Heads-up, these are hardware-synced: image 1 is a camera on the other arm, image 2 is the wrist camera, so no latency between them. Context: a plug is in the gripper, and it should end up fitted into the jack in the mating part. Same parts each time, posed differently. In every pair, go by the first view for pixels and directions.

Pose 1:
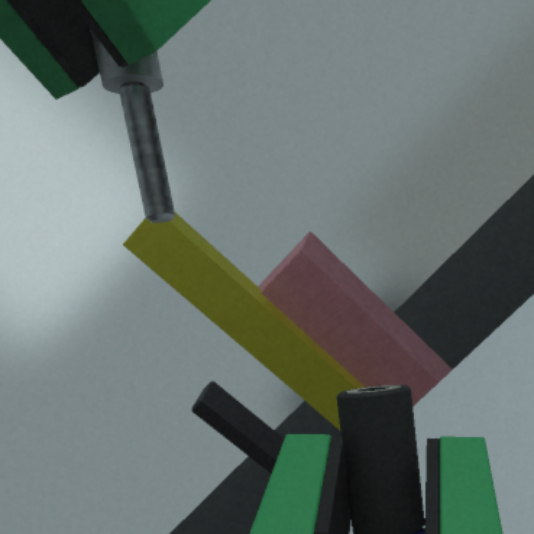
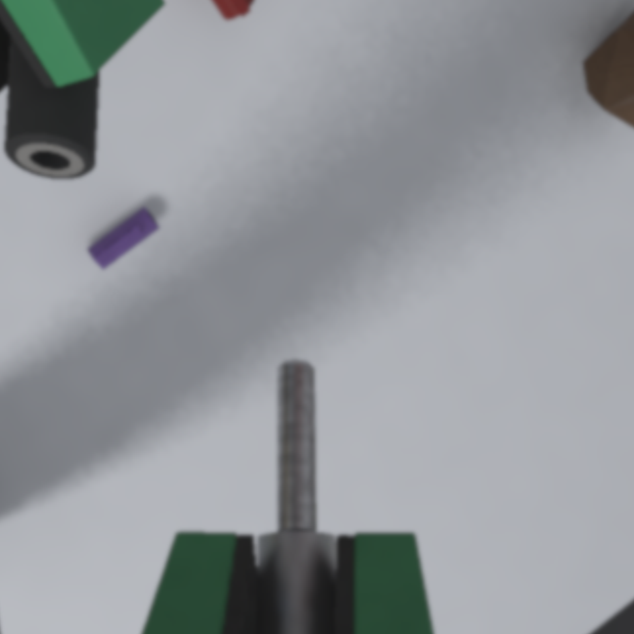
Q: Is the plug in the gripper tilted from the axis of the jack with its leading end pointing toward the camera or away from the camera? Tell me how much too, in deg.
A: 1 degree away
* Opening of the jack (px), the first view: [373, 389]

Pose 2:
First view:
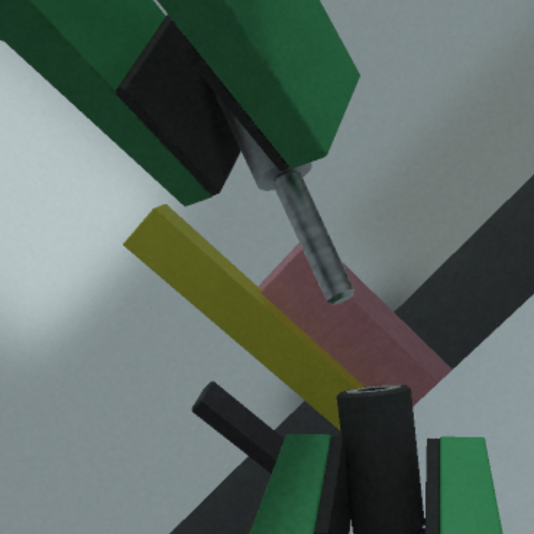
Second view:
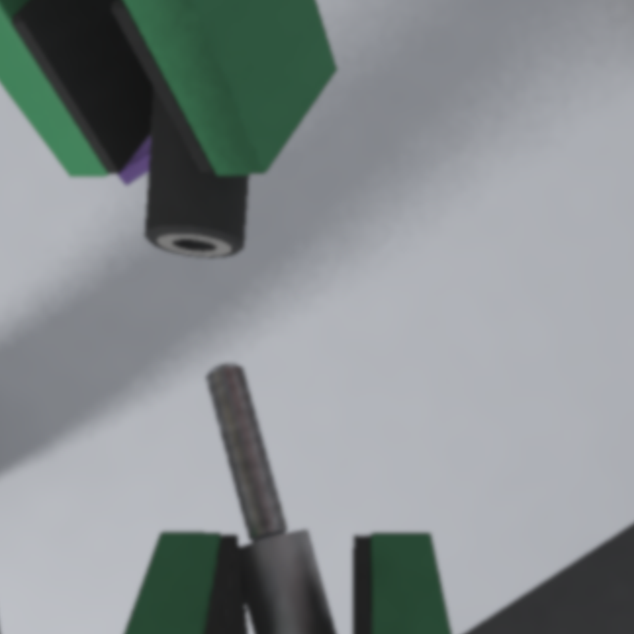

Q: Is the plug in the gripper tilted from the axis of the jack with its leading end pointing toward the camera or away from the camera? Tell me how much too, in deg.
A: 8 degrees toward
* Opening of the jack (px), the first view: [373, 389]

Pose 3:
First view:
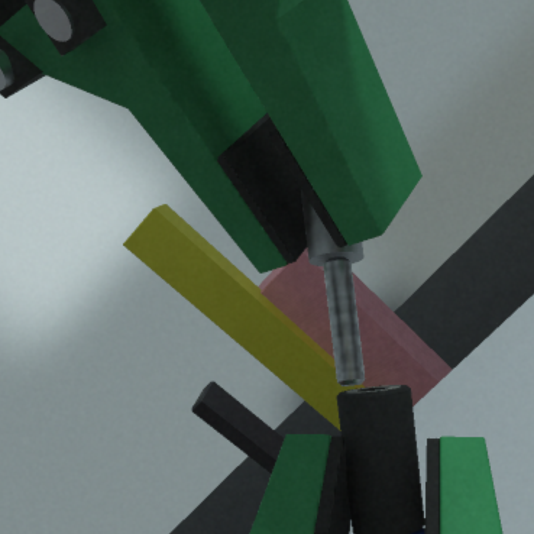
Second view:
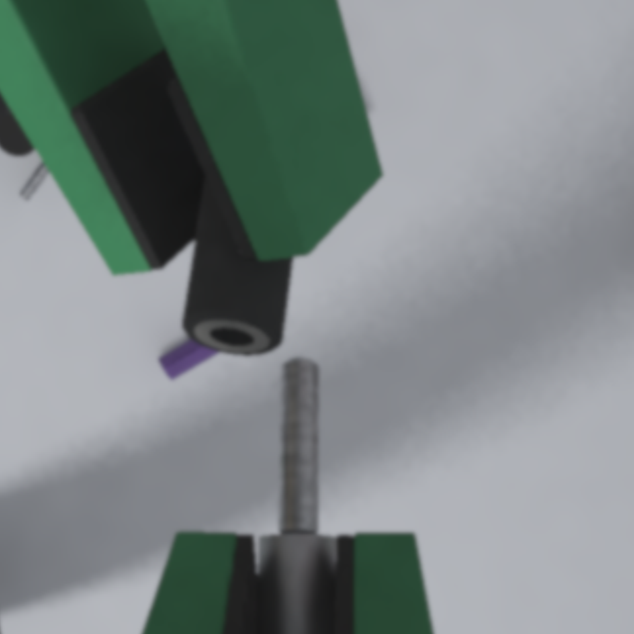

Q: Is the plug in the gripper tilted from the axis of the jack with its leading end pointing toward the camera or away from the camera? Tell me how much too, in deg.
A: 8 degrees toward
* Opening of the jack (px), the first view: [373, 389]
